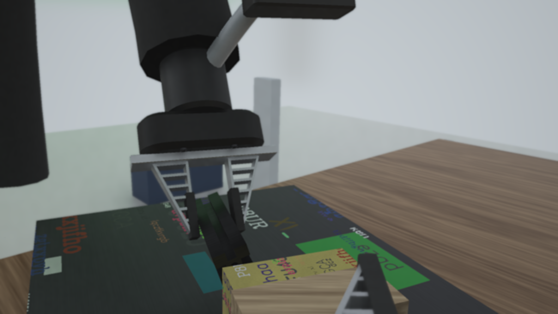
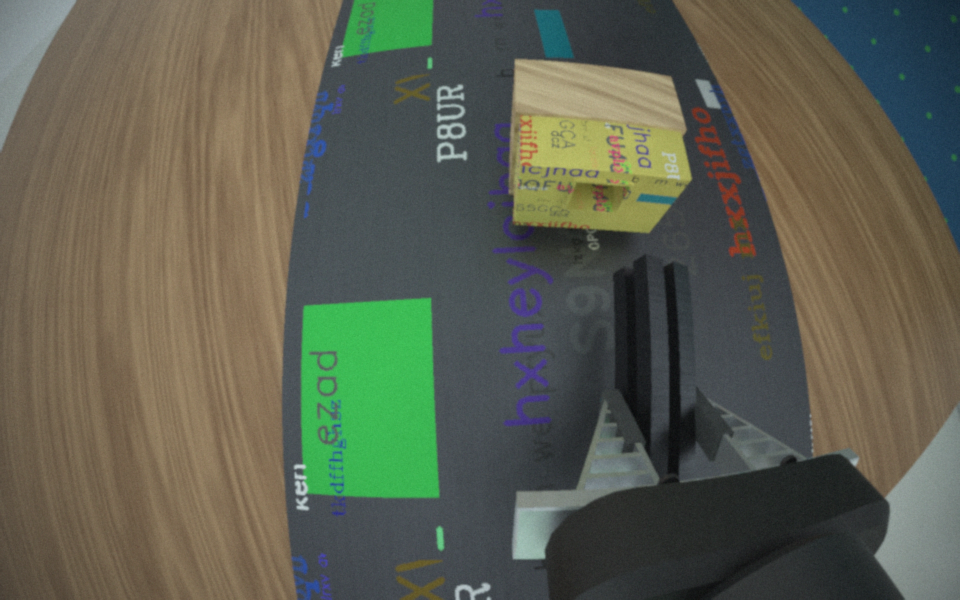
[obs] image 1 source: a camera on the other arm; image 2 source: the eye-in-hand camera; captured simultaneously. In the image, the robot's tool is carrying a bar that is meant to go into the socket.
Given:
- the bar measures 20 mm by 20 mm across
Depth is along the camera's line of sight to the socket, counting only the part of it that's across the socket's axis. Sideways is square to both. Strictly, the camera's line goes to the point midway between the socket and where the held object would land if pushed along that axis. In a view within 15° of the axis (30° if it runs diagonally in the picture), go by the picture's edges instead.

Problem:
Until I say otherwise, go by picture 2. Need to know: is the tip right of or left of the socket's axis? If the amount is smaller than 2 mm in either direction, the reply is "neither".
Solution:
Right
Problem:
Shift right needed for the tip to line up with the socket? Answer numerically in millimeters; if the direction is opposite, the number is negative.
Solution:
-17.4
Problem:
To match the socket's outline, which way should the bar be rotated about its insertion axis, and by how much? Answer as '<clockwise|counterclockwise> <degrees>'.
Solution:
counterclockwise 18
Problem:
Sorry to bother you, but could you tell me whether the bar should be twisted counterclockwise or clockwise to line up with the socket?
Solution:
Counterclockwise
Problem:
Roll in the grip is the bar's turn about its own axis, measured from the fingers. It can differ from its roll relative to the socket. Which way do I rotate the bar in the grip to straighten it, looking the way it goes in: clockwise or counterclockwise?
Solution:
counterclockwise
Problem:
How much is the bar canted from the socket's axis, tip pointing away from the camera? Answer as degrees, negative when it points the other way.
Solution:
3
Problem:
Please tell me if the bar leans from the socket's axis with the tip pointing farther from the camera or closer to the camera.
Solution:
Farther
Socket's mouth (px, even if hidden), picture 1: (284, 285)
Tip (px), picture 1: (234, 265)
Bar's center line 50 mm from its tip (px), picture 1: (216, 225)
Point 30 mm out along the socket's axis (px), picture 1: (265, 258)
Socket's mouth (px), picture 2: (597, 198)
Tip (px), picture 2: (650, 269)
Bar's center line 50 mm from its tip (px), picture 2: (654, 409)
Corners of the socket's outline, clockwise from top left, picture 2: (576, 182), (630, 186), (615, 212), (566, 209)
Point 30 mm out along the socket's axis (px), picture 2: (602, 272)
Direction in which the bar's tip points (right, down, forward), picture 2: [0.07, -0.95, 0.30]
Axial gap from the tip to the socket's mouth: 27.7 mm
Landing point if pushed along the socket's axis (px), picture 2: (642, 202)
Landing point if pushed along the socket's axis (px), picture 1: (249, 292)
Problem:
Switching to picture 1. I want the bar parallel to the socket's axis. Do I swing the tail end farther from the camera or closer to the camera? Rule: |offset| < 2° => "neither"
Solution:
neither
